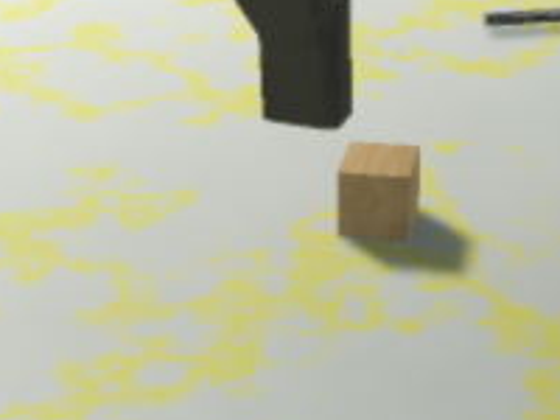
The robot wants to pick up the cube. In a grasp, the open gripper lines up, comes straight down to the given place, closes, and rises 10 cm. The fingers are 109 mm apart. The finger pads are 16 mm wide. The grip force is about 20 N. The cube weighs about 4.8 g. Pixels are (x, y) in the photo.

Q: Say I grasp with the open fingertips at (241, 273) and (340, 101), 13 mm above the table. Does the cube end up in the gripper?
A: No.
